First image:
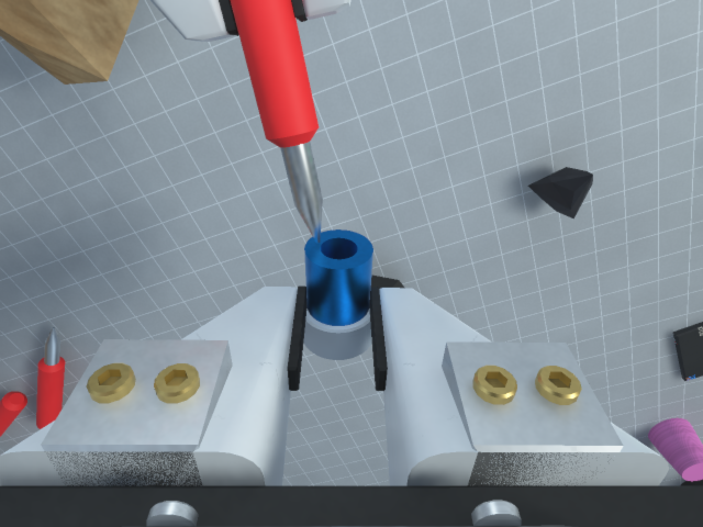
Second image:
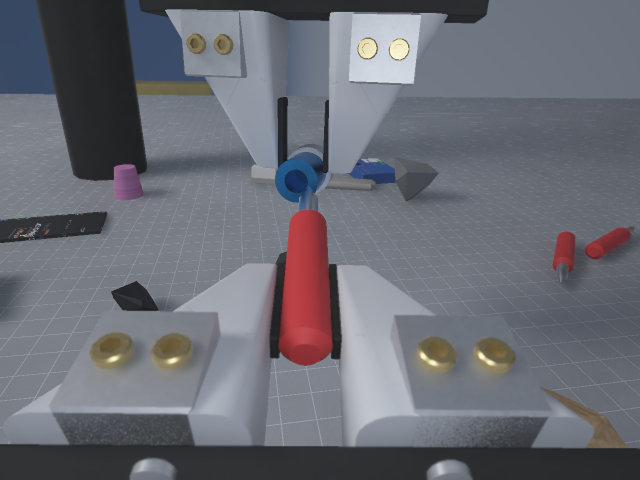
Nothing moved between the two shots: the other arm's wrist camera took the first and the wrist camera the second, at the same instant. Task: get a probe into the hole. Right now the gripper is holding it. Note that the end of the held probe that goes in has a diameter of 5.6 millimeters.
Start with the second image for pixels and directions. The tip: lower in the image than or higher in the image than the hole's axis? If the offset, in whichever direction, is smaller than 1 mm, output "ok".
lower

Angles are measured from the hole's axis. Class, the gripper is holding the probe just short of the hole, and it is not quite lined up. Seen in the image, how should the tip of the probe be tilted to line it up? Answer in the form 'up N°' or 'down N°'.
down 14°

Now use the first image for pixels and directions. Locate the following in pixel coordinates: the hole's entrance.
[338, 248]

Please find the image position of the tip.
[318, 242]

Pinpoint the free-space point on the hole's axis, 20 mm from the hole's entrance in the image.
[340, 154]

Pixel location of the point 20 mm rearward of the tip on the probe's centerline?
[294, 142]

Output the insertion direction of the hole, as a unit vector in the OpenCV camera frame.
[-0.02, 0.81, 0.59]

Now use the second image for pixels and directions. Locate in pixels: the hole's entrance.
[296, 181]

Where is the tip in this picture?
[308, 187]

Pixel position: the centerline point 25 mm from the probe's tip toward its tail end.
[307, 232]

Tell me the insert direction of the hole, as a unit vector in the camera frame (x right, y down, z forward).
[0.20, -0.33, 0.92]

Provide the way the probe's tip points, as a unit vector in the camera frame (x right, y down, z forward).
[-0.01, -0.56, 0.83]

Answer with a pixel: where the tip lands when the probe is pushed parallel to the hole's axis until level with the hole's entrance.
[309, 186]

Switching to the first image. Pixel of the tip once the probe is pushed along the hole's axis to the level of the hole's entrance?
[318, 244]
